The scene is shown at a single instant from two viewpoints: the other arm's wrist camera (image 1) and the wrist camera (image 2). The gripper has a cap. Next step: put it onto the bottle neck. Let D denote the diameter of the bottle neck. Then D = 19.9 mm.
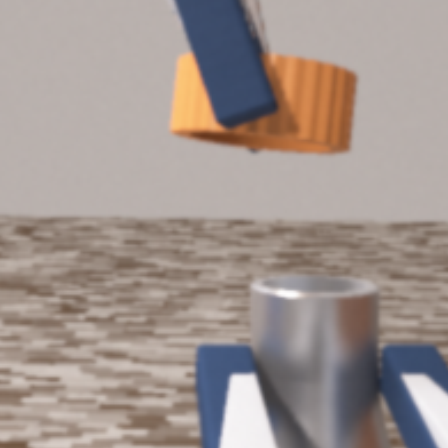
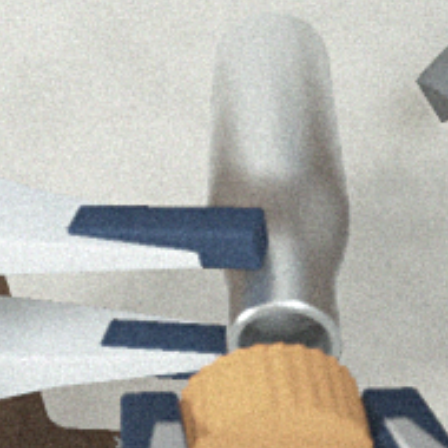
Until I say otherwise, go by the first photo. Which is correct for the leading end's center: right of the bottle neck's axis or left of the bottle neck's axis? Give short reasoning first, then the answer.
Leading end at (259,142), bottle neck at (314,284)
Gap along the axis ≈ 22.3 mm
Pushed straight on, it lands at (258,286)
Its miss has a component of 56.1 px left
Scale that way ≈ 6.52 px/mm
Offset = 56.1 / 6.52 = 8.6 mm
=> Left
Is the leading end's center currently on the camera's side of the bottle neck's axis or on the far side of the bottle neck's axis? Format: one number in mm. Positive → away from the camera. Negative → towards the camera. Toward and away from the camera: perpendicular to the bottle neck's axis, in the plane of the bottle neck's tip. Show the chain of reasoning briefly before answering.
The first photo: leading end at (259,142), bottle neck at (314,284)
The second photo: leading end at (267,404), bottle neck at (284,347)
Let g be the gap along the axis, d the offset away from the first photo's camera, and s the offset to the right in the first photo
s ≈ -8.6 mm
In the first photo it looks 21.5 mm out along the axis: 0.99 g + 0.15 d = 21.5
In the second photo it looks -2.9 mm across the axis (right is positive): 1.0 d - 0.05 s = -2.9
Solving: g = 22.2 mm, d = -3.3 mm
=> -3.3
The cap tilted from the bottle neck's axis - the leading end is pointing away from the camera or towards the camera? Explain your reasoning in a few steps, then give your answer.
If it were straight, the cap would be seen about 89° from end-on
It's seen about 95° from end-on
Its rear end leans 95 - 89 = 6° away from the camera, so its leading end points towards the camera
=> Towards
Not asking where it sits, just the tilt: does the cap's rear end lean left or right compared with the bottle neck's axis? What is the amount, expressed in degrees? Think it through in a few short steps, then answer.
Leading end at (259,142)
10 mm back along its center line: (266,78)
If it were straight, that would be at (259,77)
The difference has a component of 6.4 px right
At about 6.55 px/mm, that's 6.4 / 6.55 = 1.0 mm
Its rear end leans asin(1.0 / 10) = 6° that way, so its leading end points left
=> Right, 6°
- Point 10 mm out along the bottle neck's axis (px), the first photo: (314,220)
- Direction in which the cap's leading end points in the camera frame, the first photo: [-0.12, 0.99, -0.08]
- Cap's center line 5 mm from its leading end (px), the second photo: (272,431)
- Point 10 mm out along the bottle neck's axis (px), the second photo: (286,388)
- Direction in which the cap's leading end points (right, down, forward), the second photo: [-0.02, -0.64, 0.77]
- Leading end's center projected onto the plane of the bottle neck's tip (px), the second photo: (264,309)
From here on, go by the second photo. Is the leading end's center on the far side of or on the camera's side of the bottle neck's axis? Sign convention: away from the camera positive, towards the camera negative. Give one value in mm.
-8.7
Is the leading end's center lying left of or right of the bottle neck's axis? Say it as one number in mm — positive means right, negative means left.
-3.0
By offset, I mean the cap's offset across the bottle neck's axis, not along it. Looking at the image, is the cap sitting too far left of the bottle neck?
Yes
